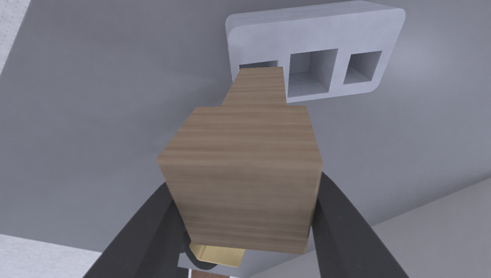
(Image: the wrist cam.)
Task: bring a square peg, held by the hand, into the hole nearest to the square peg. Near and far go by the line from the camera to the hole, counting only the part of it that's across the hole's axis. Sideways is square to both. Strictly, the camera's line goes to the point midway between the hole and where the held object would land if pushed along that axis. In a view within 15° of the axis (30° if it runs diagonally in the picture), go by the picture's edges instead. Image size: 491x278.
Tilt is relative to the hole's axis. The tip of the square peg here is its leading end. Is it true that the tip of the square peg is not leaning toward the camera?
Yes
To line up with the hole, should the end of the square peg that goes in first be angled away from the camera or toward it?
toward
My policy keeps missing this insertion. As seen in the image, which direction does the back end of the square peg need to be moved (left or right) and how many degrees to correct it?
Right, 11 degrees
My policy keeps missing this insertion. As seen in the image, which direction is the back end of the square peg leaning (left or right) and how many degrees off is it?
Left, 11 degrees
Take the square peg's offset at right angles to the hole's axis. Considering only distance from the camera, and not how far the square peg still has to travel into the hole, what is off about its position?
It is too close to the camera
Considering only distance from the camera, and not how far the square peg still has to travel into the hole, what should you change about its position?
Move it farther from the camera
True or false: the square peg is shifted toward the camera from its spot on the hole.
True
